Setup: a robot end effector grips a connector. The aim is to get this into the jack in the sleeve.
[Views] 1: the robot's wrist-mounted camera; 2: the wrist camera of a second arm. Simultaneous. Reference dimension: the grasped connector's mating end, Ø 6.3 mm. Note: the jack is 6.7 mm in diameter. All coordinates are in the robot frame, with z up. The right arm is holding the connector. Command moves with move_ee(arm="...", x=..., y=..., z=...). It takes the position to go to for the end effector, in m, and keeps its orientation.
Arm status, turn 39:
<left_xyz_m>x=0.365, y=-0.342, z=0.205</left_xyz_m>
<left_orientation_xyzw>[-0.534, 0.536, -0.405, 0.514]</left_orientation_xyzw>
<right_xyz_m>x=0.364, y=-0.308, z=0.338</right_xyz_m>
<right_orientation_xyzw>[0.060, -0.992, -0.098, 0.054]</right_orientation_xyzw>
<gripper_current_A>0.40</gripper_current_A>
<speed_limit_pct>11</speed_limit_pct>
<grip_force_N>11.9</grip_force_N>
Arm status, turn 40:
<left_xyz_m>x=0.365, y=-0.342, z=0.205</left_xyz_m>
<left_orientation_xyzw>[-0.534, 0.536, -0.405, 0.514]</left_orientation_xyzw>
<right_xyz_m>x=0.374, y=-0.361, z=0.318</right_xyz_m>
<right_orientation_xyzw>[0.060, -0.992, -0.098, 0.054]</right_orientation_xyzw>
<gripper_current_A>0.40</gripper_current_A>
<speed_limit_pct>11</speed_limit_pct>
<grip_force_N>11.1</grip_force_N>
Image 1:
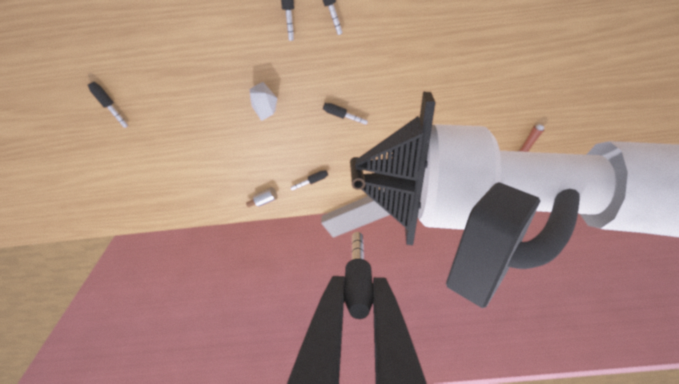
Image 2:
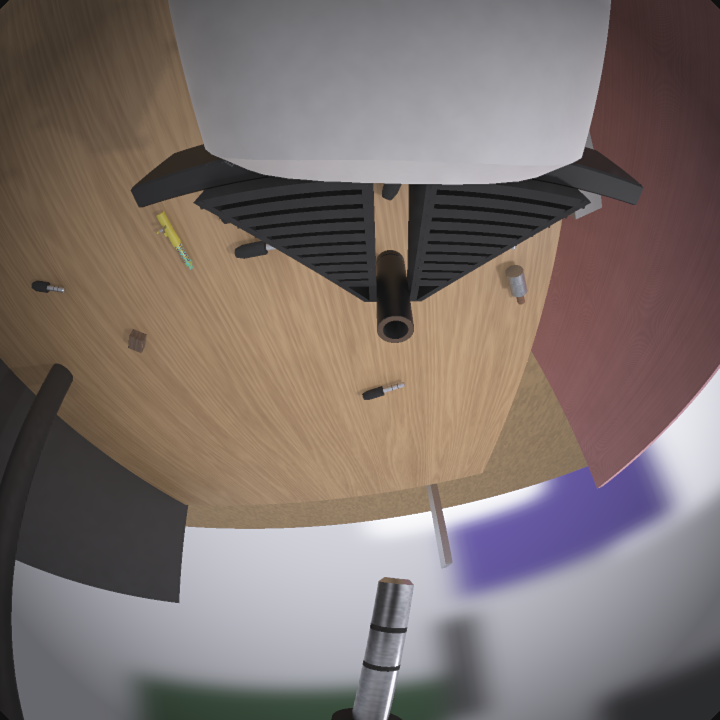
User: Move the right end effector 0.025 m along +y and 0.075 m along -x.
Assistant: move_ee(arm="right", x=0.299, y=-0.336, z=0.318)
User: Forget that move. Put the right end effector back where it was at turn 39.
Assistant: move_ee(arm="right", x=0.364, y=-0.308, z=0.338)
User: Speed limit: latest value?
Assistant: 11%
